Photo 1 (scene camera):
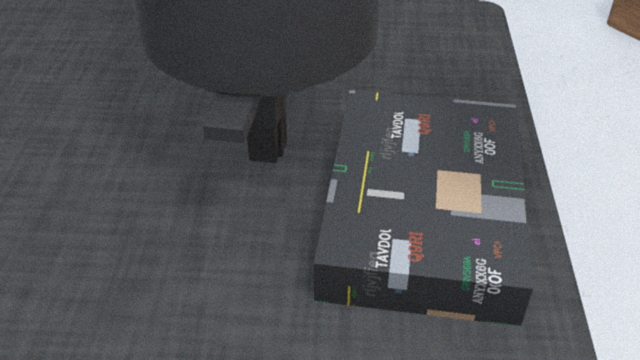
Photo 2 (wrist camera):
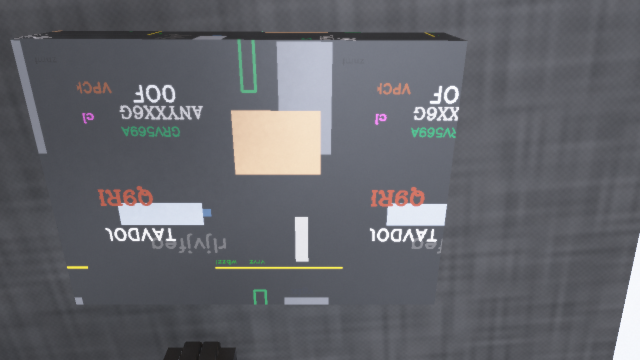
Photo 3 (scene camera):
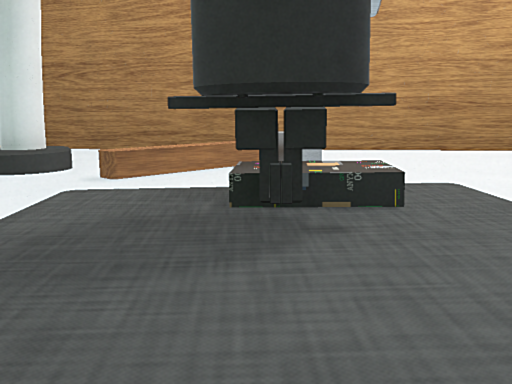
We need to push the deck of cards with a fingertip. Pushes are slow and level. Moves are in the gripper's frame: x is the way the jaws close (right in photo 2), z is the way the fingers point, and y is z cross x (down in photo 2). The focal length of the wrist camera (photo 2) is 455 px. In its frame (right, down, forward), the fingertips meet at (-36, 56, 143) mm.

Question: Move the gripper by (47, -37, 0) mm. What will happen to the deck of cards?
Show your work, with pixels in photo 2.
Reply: The push goes from (204, 357) to (357, 257).
In photo 2, it goes mostly right.
The center of mass is at (253, 173).
The push's line passes below the center of mass.
Pushing right, below the center of mass, turns it counterclockwise.
Answer: It slides, and turns counterclockwise by about 15° (seen from above).
